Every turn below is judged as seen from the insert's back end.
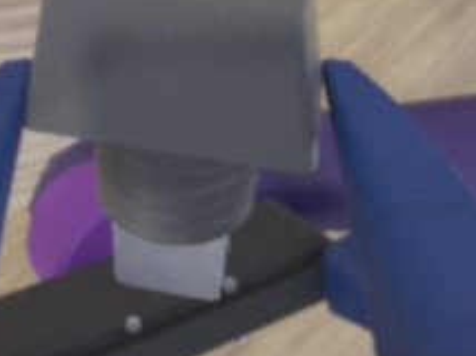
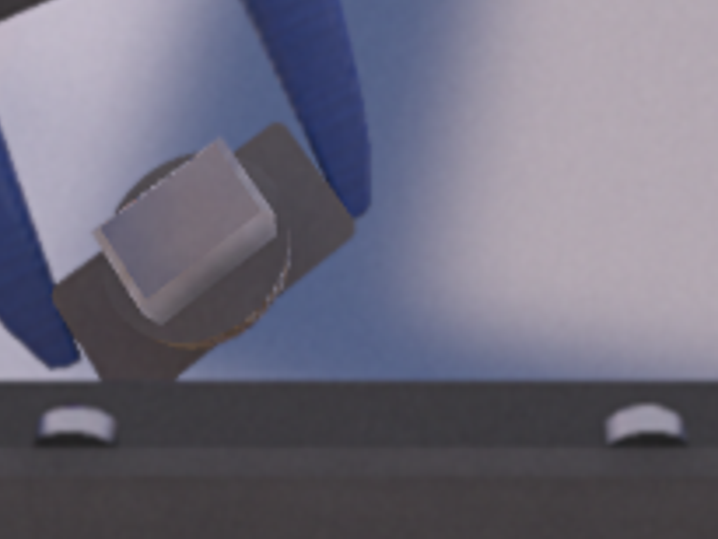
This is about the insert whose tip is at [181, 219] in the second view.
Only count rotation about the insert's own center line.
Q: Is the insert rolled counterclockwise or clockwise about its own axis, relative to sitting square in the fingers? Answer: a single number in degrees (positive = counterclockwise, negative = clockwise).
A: -11
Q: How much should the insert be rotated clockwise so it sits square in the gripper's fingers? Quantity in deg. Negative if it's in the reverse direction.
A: -11
